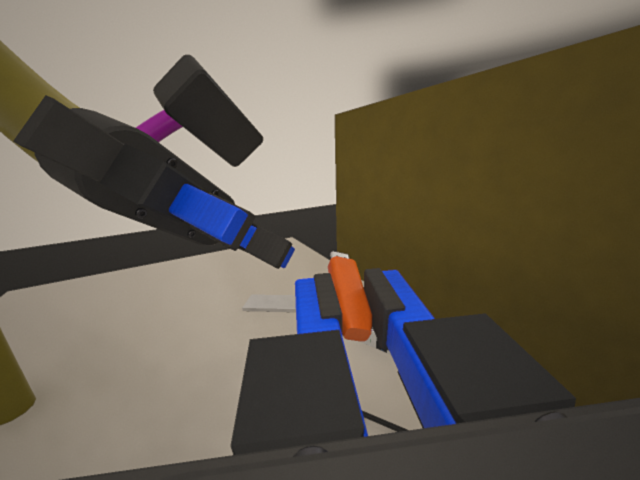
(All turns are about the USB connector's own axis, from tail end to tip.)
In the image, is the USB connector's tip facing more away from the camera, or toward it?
Away

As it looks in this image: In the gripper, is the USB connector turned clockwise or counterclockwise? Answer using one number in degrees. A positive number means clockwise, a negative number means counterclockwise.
18.6

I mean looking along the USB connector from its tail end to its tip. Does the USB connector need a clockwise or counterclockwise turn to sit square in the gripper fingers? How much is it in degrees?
18.6° counterclockwise
